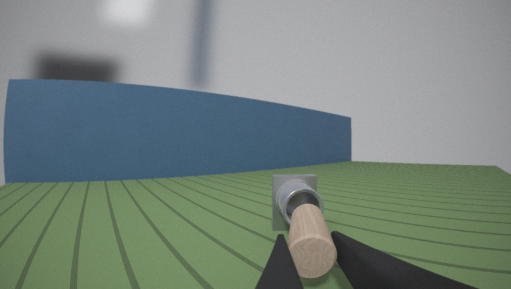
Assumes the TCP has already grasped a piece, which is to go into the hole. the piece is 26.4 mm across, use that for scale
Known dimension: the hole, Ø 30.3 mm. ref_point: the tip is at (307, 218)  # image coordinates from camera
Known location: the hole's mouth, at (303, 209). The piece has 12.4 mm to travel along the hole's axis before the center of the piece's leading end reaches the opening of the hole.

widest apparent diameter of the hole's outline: 35 px
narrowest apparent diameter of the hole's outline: 32 px
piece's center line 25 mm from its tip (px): (308, 228)
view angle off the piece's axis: 16 deg
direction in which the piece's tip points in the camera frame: [0.19, 0.05, 0.98]
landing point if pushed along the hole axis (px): (304, 214)

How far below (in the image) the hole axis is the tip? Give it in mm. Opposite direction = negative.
+5

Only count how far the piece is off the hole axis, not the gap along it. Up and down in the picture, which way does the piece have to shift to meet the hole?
Up

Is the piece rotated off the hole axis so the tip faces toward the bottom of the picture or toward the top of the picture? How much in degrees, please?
3 deg down

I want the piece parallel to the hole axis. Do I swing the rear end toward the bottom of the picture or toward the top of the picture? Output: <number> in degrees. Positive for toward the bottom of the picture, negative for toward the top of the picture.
+3

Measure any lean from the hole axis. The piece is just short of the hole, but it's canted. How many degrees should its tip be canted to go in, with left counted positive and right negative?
+11°
